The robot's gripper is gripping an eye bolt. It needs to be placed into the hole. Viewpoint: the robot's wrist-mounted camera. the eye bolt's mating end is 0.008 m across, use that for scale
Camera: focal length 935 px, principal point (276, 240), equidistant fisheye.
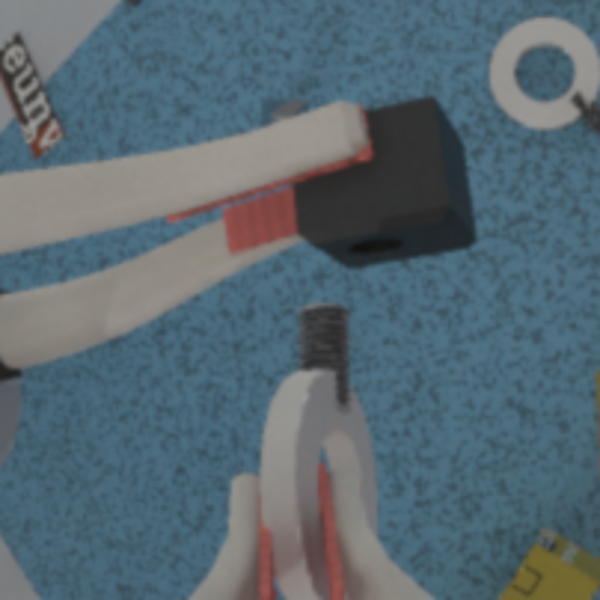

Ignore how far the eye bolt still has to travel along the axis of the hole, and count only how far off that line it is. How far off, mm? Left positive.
8.8 mm

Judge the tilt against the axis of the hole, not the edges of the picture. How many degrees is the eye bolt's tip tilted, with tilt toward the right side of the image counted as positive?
4°

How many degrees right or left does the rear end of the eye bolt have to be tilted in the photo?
4° right.

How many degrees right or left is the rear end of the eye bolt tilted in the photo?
4° left.

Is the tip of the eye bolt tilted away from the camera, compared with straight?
Yes

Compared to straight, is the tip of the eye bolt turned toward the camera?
No

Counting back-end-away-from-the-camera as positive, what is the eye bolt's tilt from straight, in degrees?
-6 degrees
